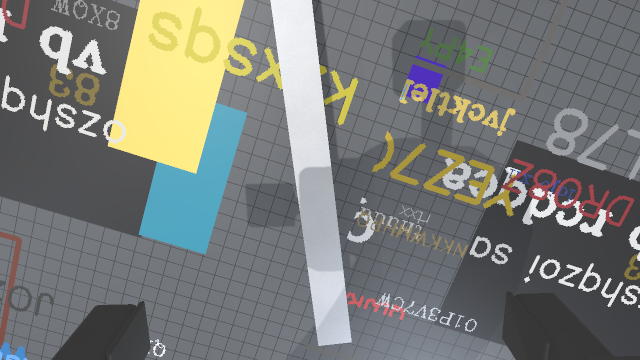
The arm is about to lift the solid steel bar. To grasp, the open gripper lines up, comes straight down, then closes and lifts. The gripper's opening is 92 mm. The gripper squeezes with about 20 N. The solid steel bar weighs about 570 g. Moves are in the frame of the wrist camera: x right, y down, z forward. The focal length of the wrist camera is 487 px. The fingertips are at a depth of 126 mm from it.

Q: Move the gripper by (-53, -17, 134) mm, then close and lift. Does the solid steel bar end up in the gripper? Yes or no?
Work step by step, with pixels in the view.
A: Open fingertips: (136, 218) and (309, 214)
Their height above the table: 2 mm
Way in: a finger hits the solid steel bar at (311, 241).
Answer: No
